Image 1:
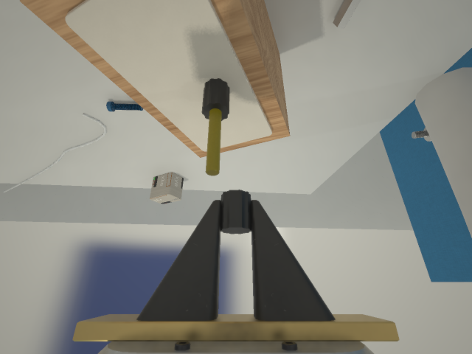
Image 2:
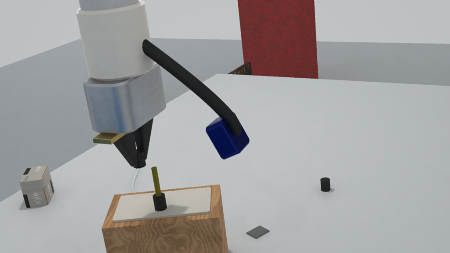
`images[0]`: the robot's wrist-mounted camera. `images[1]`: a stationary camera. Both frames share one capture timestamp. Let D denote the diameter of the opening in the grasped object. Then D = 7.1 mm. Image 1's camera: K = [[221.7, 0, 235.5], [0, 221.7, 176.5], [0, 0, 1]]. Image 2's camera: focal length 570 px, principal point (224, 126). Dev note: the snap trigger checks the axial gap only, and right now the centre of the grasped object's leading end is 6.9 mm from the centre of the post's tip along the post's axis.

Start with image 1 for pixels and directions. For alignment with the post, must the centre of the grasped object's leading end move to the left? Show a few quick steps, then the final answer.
Leading end at (235, 195), post at (212, 173)
Gap along the axis ≈ 6.9 mm
Pushed straight on, it lands at (235, 183)
Its miss has a component of 23.7 px to the right
Scale that way ≈ 1.97 px/mm
Offset = 23.7 / 1.97 = 12.0 mm
So: yes
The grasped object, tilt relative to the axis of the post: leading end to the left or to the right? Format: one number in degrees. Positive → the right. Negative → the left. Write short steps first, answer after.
Leading end at (235, 195)
10 mm back along its center line: (235, 213)
If it were straight, that would be at (235, 213)
The difference has a component of 0.0 px to the left
At about 2.0 px/mm, that's 0.0 / 2.0 = 0.0 mm
Its rear end leans asin(0.0 / 10) = 0° that way
So: 0
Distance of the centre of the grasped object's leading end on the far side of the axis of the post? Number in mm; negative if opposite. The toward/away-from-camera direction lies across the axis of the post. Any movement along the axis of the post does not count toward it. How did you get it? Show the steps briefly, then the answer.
Image 1: leading end at (235, 195), post at (212, 173)
Image 2: leading end at (139, 165), post at (153, 167)
Let g be the gap along the axis, d the offset away from image 1's camera, and s the offset to the right in image 1
s ≈ 12.0 mm
In image 1 it looks 10.7 mm out along the axis: 0.89 g + 0.45 d - 0.03 s = 10.7
In image 2 it looks -16.1 mm across the axis (right is positive): -0.79 d - 0.61 s = -16.1
Solving: g = 6.8 mm, d = 11.1 mm
So: +11.1
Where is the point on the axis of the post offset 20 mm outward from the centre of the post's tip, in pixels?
(210, 213)
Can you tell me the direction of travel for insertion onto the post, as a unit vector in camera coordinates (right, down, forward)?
[0.00, -0.90, 0.43]
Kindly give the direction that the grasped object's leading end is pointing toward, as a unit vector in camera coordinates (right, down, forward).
[0.00, -0.90, 0.43]
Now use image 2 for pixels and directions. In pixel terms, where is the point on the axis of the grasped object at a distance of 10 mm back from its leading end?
(138, 158)
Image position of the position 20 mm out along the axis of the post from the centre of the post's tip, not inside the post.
(151, 152)
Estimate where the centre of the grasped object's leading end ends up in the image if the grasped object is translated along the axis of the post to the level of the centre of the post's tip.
(140, 170)
